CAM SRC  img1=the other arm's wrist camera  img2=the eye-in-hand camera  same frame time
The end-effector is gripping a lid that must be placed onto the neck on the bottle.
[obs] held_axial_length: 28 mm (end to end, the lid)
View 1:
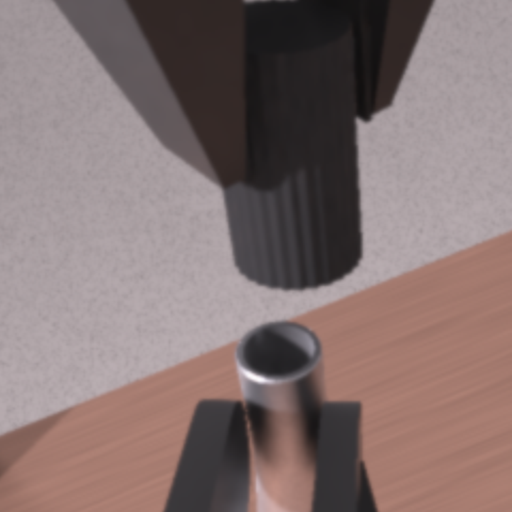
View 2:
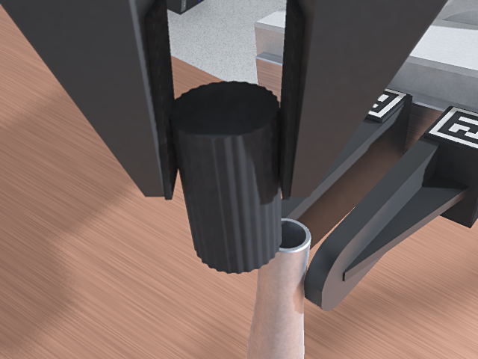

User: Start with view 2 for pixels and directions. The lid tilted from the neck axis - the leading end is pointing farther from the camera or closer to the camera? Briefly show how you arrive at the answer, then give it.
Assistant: Leading end at (237, 238)
20 mm back along its center line: (228, 151)
If it were straight, that would be at (237, 145)
The difference has a component of 6.4 px closer to the camera
At about 3.19 px/mm, that's 6.4 / 3.19 = 2.0 mm
Its tail end leans asin(2.0 / 20) = 6° that way, so its leading end points farther from the camera
Answer: Farther

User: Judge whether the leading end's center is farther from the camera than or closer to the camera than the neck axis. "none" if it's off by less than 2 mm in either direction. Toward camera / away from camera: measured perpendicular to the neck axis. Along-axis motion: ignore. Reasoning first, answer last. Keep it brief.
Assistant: View 2: leading end at (237, 238), neck at (284, 234)
View 1: leading end at (298, 254), neck at (278, 349)
Let g be the gap along the axis, d the offset away from view 2's camera, and s the offset to the right in view 2
s ≈ -9.2 mm
In view 2 it looks -1.7 mm out along the axis: 0.76 g + 0.65 d + 0.04 s = -1.7
In view 1 it looks 11.7 mm out along the axis: 0.71 g - 0.62 d - 0.33 s = 11.7
Solving: g = 5.2 mm, d = -8.1 mm
Answer: Closer

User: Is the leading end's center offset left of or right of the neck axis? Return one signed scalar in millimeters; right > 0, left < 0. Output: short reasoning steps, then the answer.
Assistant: Leading end at (237, 238), neck at (284, 234)
Gap along the axis ≈ 5.1 mm
Pushed straight on, it lands at (237, 258)
Its miss has a component of 46.3 px left
Scale that way ≈ 5.02 px/mm
Offset = 46.3 / 5.02 = 9.2 mm
Answer: -9.2

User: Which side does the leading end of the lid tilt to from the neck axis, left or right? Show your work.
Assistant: Leading end at (237, 238)
20 mm back along its center line: (228, 151)
If it were straight, that would be at (237, 145)
The difference has a component of 8.4 px left
At about 6.27 px/mm, that's 8.4 / 6.27 = 1.3 mm
Its tail end leans asin(1.3 / 20) = 4° that way, so its leading end points right
Answer: Right
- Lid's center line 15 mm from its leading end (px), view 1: (286, 142)
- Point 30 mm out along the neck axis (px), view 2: (295, 98)
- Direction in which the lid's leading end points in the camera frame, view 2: [0.07, 0.77, 0.64]
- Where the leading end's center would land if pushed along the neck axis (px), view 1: (302, 285)
